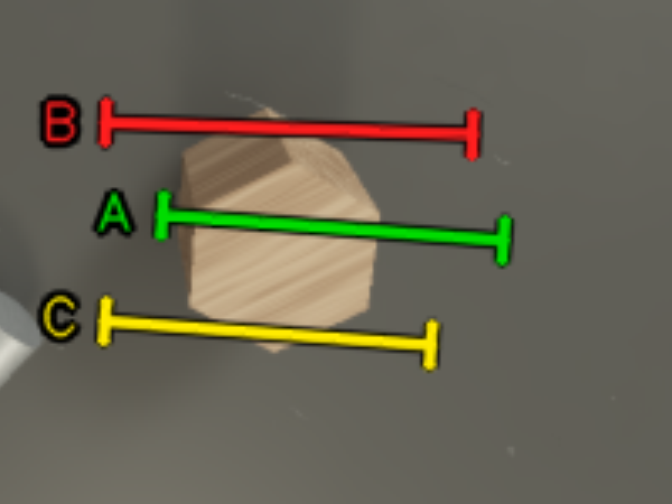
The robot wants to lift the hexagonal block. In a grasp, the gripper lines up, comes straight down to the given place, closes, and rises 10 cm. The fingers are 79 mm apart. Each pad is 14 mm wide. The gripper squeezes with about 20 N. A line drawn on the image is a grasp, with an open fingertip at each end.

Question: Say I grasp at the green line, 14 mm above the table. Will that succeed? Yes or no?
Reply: Yes
